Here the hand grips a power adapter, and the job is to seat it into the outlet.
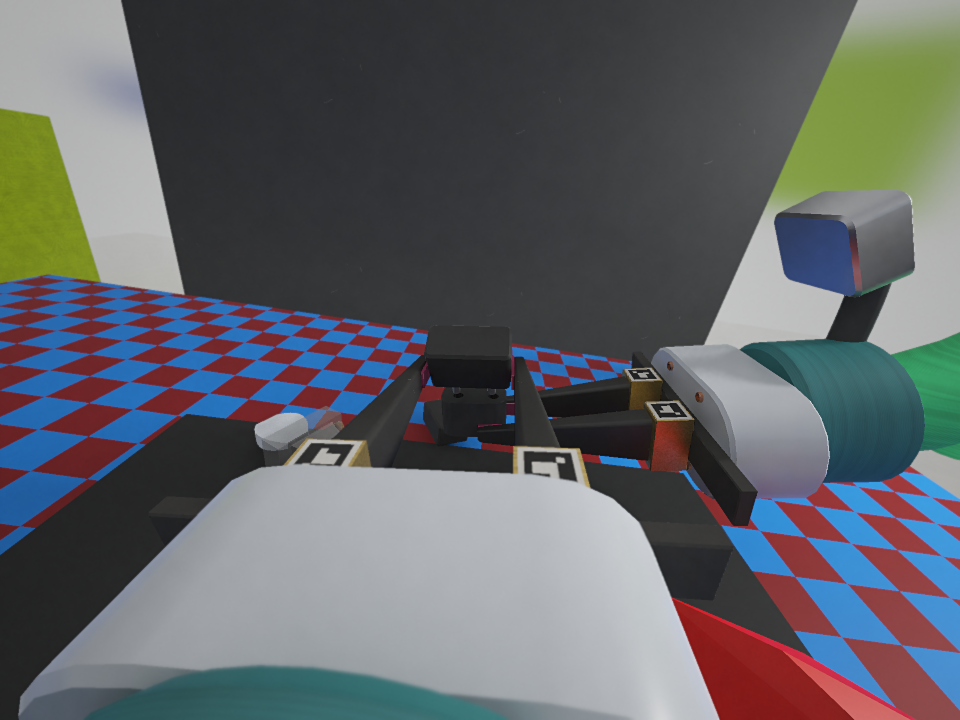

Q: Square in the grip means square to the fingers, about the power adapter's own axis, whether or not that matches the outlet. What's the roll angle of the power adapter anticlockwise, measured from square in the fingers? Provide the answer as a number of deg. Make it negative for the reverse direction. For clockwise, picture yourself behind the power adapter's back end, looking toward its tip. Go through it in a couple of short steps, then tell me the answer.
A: Across its tip, its midline runs from (453, 390) to (495, 392)
Square in the fingers, that would run from (453, 390) to (495, 392)
So it's rolled about 0°
Answer: 0
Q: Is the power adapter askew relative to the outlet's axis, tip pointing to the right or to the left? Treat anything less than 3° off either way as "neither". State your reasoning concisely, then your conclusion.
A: Tip at (474, 391)
30 mm back along its center line: (470, 358)
If it were straight, that would be at (472, 339)
The difference has a component of 2.6 px to the left
At about 2.04 px/mm, that's 2.6 / 2.04 = 1.3 mm
Its back end leans asin(1.3 / 30) = 2° that way, so its tip points to the right
Answer: neither
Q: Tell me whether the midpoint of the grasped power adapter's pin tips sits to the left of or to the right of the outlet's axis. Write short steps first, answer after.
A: Tip at (474, 391), outlet at (475, 395)
Gap along the axis ≈ 1.5 mm
Pushed straight in, it lands at (474, 393)
Its miss has a component of 1.6 px to the left
Scale that way ≈ 1.85 px/mm
Offset = 1.6 / 1.85 = 0.9 mm
Answer: Left
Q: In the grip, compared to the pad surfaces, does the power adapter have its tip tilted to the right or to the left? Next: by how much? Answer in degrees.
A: 1° left
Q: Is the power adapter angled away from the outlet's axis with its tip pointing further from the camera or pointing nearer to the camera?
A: Further
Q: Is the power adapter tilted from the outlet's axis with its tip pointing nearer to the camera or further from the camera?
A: Further
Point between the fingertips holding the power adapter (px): (472, 361)
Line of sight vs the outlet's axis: 60°
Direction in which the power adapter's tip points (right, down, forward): [0.04, 0.59, 0.80]
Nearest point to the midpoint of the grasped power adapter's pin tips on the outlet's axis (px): (475, 393)
